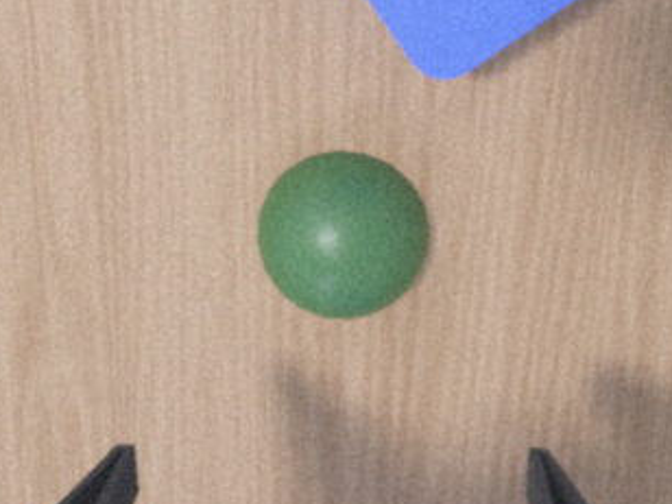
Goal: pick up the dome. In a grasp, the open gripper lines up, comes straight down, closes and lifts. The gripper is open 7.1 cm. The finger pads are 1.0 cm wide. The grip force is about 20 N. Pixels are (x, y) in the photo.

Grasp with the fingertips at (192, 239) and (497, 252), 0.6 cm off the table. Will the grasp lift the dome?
Yes.
